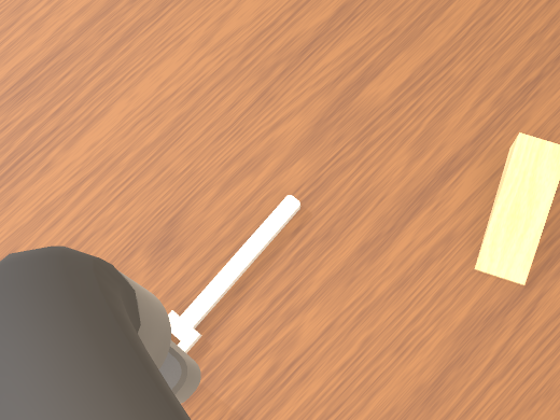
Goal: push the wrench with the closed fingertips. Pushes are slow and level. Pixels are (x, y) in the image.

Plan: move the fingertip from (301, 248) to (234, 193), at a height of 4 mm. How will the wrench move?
It slides, and turns counterclockwise by about 30° (seen from above).

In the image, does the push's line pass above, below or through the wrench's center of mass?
Above it
